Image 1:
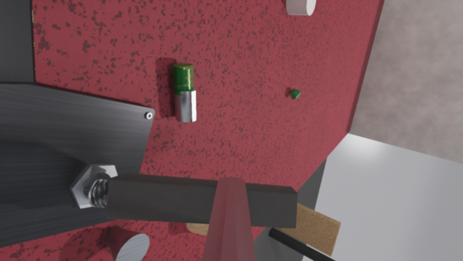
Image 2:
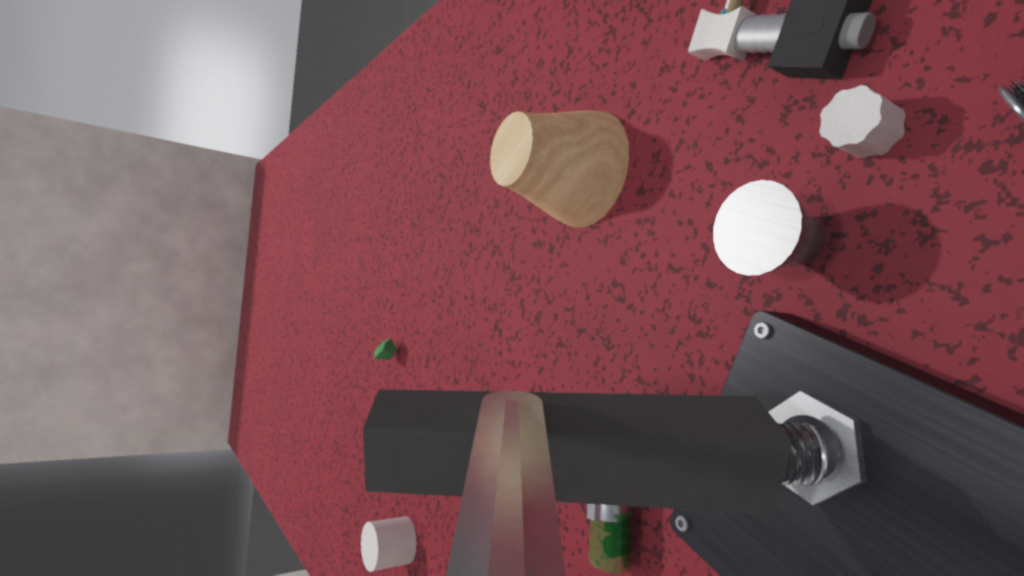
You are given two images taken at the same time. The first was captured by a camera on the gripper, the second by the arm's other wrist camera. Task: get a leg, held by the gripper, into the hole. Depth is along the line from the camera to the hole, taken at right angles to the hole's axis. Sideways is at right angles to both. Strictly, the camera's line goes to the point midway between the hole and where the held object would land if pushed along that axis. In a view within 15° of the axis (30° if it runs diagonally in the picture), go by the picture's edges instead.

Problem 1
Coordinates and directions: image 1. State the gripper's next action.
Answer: Tilt the leg's back end 28 deg toward the bottom of the picture and 17 deg toward the viewer, pivoting on its tip. Move the leg 3.4 mm toward the top of the picture and 2.7 mm away from the viewer. Then push it straight in.
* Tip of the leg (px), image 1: (96, 192)
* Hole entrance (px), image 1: (98, 186)
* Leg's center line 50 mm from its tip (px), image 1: (182, 198)
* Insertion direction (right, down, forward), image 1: [-0.81, -0.27, 0.52]
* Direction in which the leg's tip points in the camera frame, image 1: [-1.00, -0.06, 0.04]
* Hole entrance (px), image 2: (806, 447)
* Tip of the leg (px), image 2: (810, 454)
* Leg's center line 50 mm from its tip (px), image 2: (618, 447)
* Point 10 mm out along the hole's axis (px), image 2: (786, 449)
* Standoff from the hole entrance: 5.9 mm
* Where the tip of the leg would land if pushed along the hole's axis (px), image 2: (822, 452)
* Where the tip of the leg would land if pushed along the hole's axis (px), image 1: (90, 188)
